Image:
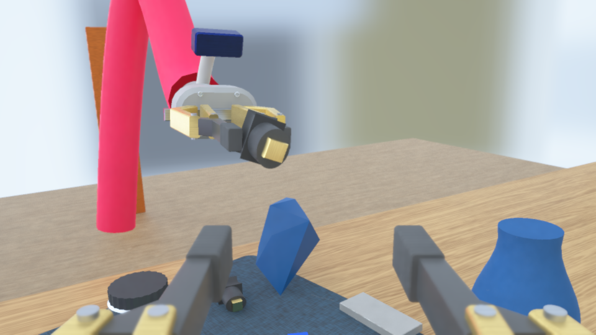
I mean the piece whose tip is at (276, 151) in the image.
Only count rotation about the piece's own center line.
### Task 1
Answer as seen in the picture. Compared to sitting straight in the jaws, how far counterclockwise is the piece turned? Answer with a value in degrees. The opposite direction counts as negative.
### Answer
-18
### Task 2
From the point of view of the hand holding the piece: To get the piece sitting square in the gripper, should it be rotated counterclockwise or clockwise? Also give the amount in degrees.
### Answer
clockwise, 18 degrees
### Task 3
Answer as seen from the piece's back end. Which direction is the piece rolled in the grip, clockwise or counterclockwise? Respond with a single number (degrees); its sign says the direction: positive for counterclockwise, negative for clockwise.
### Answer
18
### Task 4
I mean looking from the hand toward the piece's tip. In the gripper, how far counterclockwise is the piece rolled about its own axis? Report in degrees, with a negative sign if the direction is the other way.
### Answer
18
